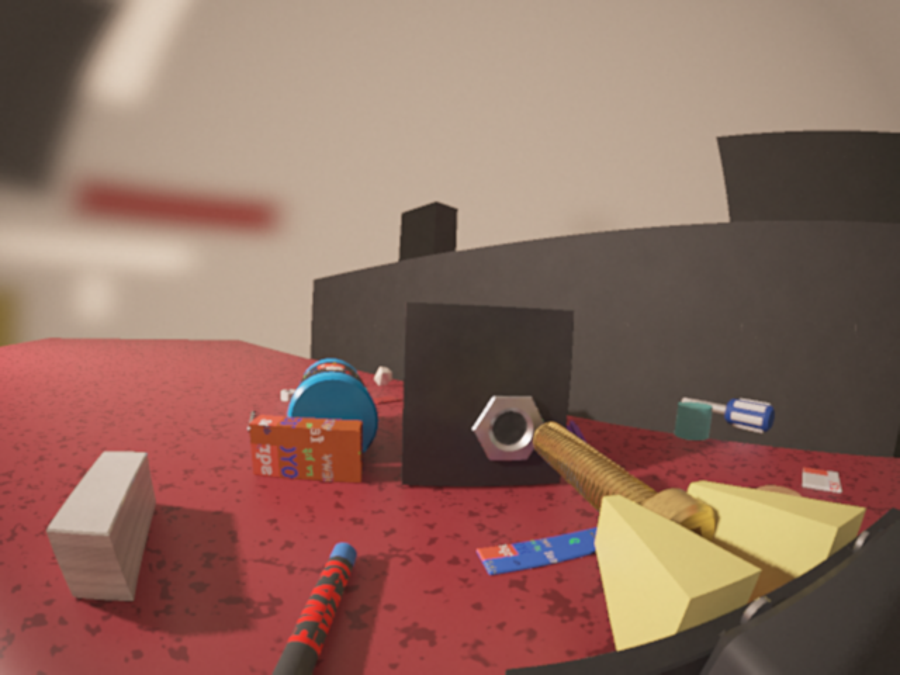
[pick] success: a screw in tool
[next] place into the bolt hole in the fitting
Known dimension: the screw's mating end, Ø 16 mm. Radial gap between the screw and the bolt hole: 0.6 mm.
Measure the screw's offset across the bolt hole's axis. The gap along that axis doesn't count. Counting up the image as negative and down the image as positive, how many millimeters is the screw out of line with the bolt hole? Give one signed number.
+2.1 mm
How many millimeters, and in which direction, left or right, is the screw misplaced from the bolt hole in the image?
15.2 mm, right
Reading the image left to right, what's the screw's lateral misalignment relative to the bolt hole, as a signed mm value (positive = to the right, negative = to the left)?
+15.2 mm
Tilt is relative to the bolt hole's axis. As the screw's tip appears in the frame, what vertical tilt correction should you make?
Tip tilted down
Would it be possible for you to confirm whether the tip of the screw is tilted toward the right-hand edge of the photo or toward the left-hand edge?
It is tilted toward the left-hand edge.
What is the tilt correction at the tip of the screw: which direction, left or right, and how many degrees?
Right, 4°
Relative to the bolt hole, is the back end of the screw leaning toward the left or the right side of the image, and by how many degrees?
Toward the right side, 4 degrees
